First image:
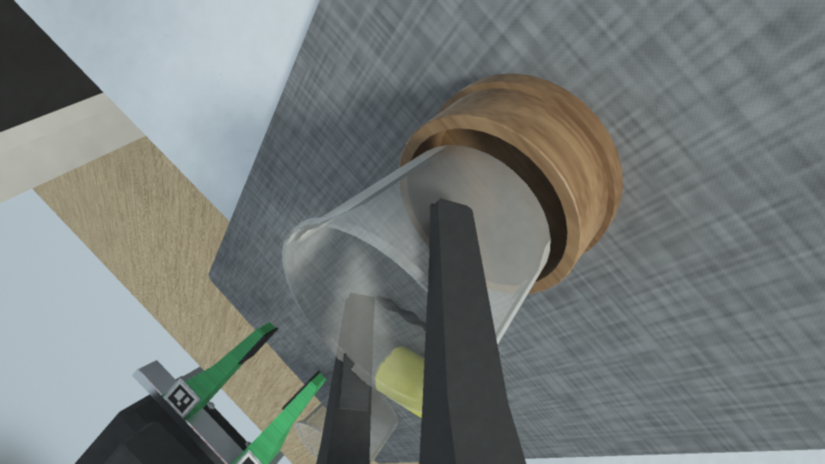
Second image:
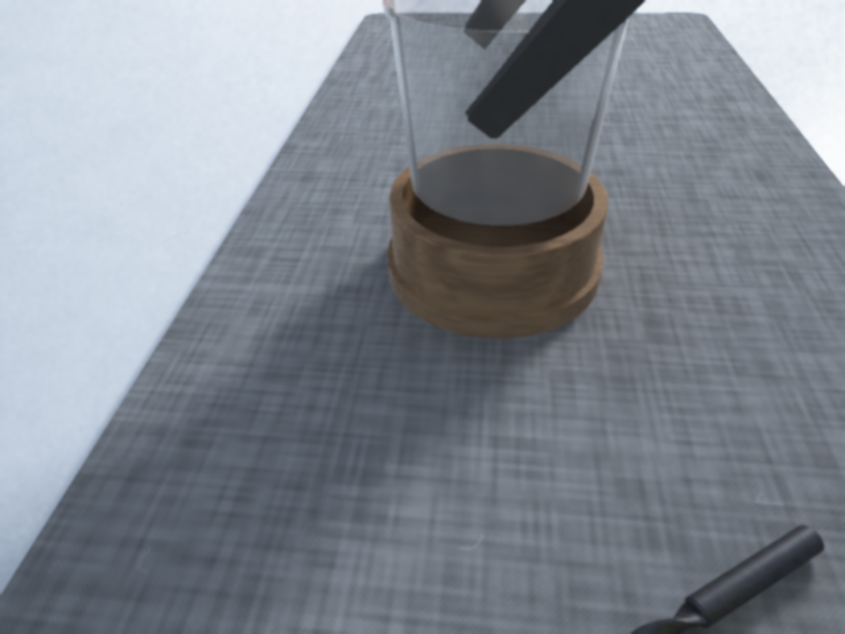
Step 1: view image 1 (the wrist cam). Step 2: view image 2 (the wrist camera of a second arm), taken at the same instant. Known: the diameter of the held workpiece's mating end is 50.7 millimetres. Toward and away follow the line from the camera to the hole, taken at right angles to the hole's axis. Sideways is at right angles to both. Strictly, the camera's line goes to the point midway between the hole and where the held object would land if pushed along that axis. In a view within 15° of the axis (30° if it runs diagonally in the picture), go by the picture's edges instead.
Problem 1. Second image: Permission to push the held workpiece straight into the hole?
Yes. It's lined up and straight, so push it straight in.

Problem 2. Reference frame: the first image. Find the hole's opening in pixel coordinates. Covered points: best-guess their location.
(479, 212)

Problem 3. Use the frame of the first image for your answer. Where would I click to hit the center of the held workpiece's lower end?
(471, 221)

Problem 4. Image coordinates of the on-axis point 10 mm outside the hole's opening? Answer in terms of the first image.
(462, 230)

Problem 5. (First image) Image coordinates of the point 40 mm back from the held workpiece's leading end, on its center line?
(391, 303)

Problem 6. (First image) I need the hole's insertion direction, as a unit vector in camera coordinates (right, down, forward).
[0.59, -0.54, 0.60]

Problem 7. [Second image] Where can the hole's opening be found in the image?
(497, 192)

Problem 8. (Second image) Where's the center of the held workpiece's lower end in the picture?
(497, 177)

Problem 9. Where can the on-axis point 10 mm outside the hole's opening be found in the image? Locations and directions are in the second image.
(498, 161)

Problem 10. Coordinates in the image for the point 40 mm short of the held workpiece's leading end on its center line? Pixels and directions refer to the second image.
(506, 32)

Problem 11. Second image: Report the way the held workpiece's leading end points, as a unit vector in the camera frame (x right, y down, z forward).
[0.03, 0.74, 0.67]

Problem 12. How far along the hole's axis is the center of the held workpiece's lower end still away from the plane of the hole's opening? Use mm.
5 mm

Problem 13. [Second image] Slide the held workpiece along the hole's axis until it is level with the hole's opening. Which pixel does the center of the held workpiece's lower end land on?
(497, 192)

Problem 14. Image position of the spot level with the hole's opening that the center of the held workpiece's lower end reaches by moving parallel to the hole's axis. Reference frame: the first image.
(479, 212)
